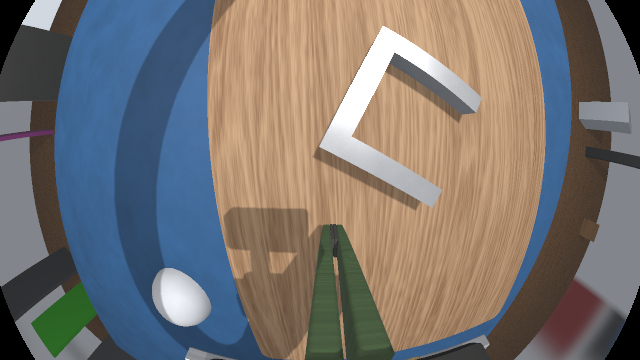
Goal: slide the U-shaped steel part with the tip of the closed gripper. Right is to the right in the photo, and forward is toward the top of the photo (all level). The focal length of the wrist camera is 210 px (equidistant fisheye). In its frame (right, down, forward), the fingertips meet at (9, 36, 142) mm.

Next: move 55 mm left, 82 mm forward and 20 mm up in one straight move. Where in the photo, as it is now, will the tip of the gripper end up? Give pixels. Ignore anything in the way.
(236, 107)

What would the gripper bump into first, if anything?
Nothing
